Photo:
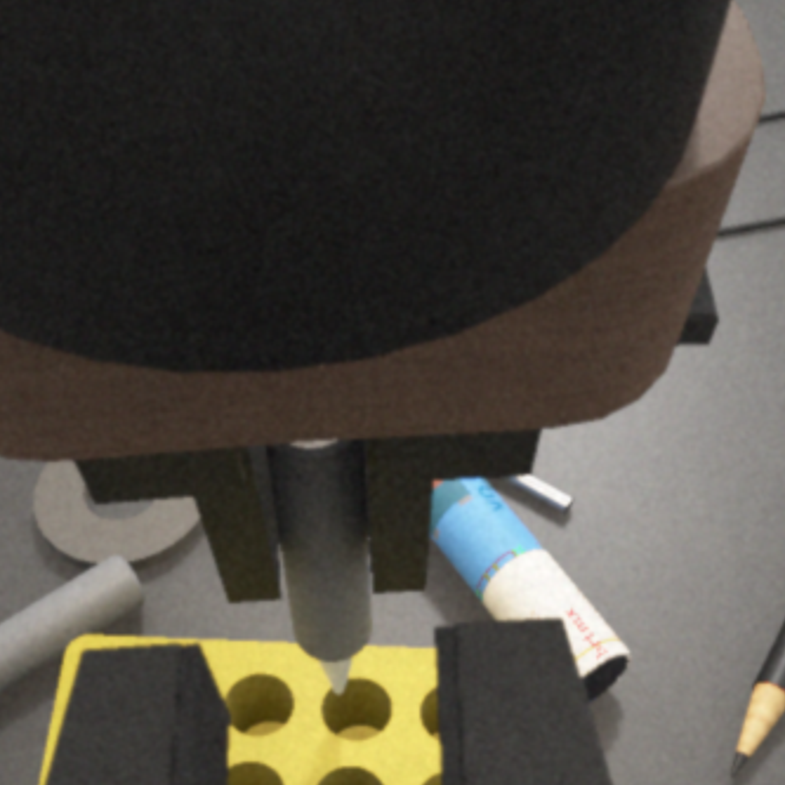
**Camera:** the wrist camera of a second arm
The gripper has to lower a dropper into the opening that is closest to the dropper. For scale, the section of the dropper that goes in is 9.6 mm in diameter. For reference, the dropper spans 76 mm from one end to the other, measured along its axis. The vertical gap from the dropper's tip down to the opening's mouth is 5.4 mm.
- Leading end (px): [338, 689]
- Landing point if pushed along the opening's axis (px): [340, 702]
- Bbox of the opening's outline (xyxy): [320, 677, 392, 741]
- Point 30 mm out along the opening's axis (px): [350, 625]
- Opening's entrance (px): [356, 708]
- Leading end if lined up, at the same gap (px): [355, 695]
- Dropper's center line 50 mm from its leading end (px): [323, 530]
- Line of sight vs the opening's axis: 28°
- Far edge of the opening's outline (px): [354, 677]
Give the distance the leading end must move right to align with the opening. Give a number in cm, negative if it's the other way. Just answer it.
+0.30
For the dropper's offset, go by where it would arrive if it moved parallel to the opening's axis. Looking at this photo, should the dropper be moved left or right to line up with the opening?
It should be moved right.
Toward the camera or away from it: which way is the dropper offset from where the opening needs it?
Away
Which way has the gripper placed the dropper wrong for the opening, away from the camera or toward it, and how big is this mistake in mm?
Away from the camera, 1.6 mm.
